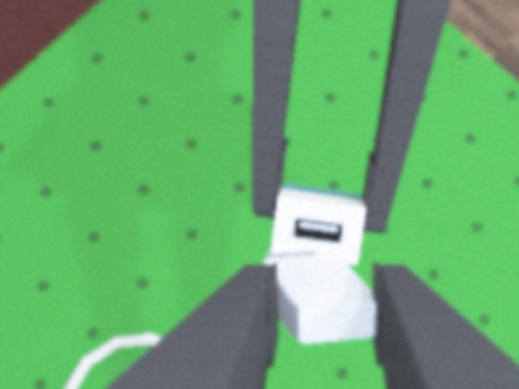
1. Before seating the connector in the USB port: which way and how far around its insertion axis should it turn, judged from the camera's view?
clockwise 8°
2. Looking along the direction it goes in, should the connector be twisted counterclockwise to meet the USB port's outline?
No.
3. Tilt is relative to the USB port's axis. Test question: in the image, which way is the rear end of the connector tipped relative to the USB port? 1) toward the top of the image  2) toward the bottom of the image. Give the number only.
2
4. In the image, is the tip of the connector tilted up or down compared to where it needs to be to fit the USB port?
up
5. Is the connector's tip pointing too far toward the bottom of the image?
No
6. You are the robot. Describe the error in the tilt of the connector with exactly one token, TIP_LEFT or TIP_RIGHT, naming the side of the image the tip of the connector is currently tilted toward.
TIP_LEFT
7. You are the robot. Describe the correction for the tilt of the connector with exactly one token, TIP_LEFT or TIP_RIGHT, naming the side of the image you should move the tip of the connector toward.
TIP_RIGHT
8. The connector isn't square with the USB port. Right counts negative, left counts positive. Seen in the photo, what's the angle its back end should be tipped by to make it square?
14°
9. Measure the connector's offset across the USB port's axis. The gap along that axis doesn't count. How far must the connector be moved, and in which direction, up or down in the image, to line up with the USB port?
4 mm up
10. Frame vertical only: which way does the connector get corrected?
Toward the top
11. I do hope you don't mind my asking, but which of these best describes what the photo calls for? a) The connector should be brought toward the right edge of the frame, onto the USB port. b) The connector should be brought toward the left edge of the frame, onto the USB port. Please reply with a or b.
a
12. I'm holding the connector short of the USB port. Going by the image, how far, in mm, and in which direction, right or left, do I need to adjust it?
7 mm, right
